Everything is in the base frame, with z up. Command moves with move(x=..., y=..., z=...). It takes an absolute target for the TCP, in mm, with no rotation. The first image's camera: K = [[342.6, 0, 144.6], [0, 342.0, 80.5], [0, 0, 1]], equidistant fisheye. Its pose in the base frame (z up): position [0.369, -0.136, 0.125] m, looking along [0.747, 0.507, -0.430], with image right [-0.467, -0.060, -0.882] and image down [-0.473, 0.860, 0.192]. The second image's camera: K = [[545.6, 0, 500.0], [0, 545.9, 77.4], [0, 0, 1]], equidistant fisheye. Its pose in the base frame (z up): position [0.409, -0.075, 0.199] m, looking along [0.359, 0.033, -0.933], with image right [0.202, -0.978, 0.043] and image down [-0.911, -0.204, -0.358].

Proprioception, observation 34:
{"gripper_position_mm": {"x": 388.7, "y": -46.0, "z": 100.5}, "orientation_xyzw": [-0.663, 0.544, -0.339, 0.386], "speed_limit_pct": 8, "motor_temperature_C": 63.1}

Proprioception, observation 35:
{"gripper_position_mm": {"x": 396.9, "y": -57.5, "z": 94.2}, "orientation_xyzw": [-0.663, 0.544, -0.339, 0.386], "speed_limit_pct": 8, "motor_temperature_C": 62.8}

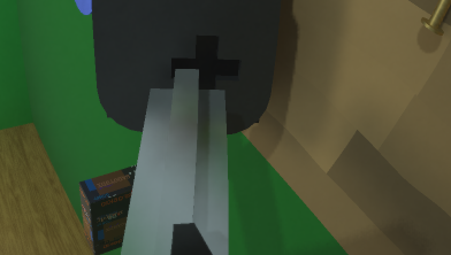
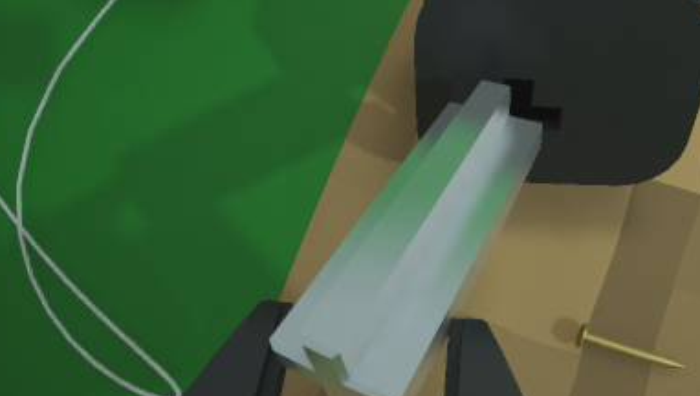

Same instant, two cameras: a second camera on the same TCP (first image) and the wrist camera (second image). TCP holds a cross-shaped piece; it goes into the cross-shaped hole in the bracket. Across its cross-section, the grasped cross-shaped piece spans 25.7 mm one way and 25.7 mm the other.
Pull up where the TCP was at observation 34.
{"x": 388.7, "y": -46.0, "z": 100.5}
